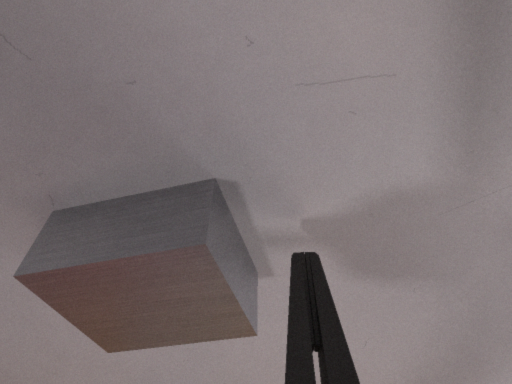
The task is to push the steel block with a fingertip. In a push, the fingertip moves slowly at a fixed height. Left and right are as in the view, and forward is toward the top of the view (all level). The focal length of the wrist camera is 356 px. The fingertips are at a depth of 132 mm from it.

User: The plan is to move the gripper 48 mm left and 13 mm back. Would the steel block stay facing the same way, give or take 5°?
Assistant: Yes

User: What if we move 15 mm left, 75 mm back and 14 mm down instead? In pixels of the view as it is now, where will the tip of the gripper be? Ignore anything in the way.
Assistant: [261, 320]

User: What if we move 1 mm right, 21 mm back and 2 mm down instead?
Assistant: [300, 283]

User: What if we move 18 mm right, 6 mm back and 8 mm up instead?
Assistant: [354, 284]
